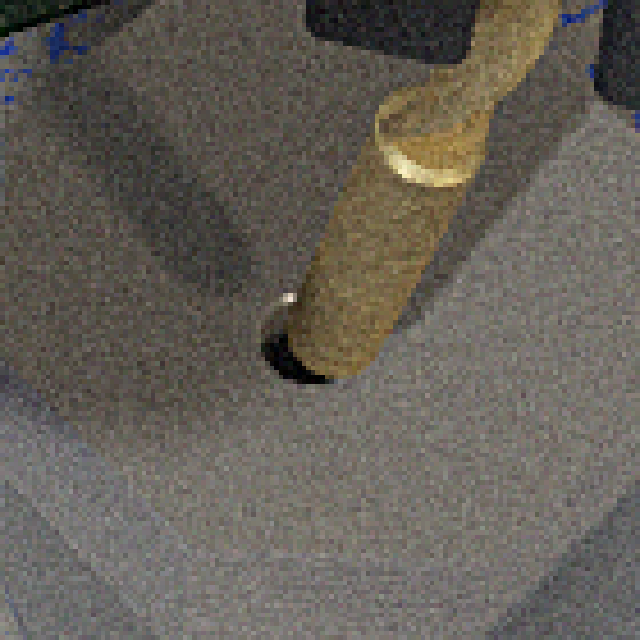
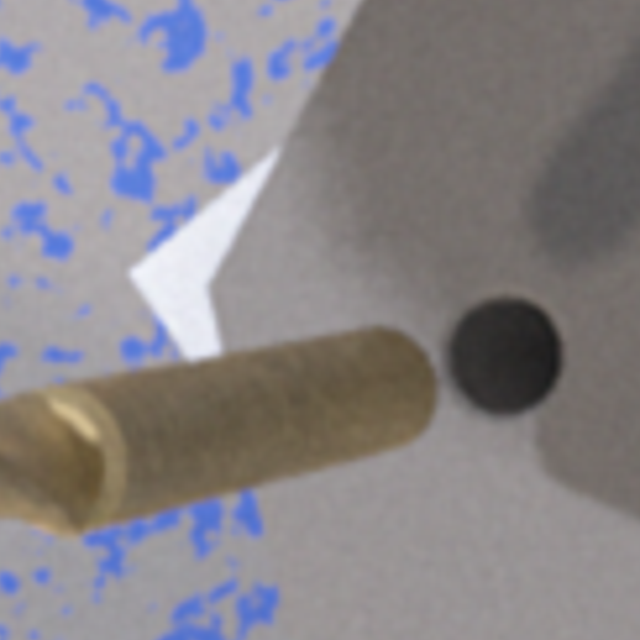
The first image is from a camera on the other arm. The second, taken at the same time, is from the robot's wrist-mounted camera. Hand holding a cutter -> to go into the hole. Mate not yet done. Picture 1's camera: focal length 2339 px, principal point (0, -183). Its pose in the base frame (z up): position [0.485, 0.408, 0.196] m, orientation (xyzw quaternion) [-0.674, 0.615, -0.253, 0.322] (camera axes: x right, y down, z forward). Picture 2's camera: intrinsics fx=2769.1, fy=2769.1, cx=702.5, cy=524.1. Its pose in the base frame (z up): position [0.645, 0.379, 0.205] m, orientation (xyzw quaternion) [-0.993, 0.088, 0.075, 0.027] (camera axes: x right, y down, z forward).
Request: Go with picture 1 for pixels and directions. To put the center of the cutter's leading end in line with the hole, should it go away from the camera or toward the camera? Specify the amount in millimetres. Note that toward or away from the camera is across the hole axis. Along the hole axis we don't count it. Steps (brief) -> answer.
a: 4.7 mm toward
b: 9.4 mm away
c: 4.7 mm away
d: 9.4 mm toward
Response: Picture 1: leading end at (331, 335), hole at (307, 338)
Picture 2: leading end at (387, 387), hole at (503, 355)
Let g be the gap along the axis, d the offset away from picture 1's camera, and s the offset to the right in picture 1
s ≈ 2.0 mm
In picture 1 it looks 0.6 mm out along the axis: 0.5 g + 0.87 d - 0.01 s = 0.6
In picture 2 it looks 7.1 mm out along the axis: 0.32 g - 0.94 d - 0.14 s = 7.1
Solving: g = 9.4 mm, d = -4.7 mm
Answer: c
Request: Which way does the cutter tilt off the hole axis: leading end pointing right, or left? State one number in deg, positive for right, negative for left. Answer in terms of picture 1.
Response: -6
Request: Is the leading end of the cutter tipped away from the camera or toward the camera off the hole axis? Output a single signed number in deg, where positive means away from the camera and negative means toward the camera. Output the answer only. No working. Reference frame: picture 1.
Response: 6
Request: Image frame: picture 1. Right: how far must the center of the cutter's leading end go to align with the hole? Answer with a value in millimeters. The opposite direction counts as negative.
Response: -2.0
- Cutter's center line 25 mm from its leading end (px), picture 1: (395, 207)
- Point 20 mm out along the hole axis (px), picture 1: (328, 214)
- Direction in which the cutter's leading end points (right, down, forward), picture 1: [-0.07, 0.56, 0.83]
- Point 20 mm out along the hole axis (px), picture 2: (395, 346)
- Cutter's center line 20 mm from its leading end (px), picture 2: (228, 423)
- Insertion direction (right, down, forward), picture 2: [0.25, -0.03, 0.97]
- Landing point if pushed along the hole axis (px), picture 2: (438, 389)
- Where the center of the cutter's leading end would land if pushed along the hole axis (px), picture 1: (321, 391)
